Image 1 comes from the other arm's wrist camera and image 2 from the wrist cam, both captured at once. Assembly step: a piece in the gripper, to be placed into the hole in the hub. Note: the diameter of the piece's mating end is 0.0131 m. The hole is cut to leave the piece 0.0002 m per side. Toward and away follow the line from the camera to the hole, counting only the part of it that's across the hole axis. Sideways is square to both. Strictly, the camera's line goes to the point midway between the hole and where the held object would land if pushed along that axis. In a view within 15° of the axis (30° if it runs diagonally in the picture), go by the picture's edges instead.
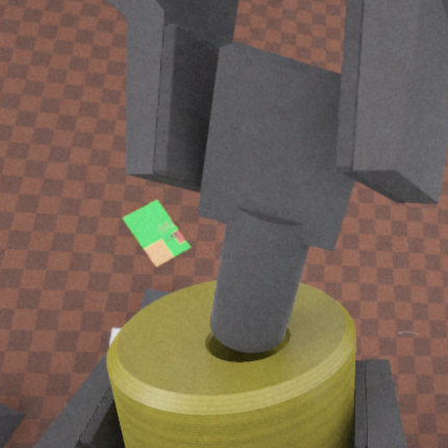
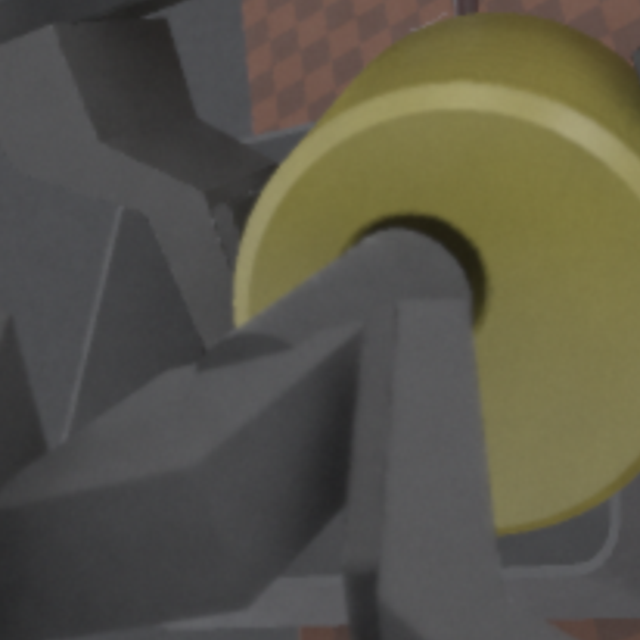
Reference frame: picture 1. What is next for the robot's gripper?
Tilt the piece's tail end 13 degrees left and 10 degrees farther from the camera, pivoting on its tip. Then slide it straight in.
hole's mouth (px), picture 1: (248, 337)
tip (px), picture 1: (248, 327)
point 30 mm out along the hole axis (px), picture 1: (234, 166)
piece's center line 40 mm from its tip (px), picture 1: (299, 96)
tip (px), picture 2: (408, 297)
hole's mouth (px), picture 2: (412, 287)
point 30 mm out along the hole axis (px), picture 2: (342, 456)
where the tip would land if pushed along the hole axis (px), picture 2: (412, 289)
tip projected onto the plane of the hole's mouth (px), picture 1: (248, 337)
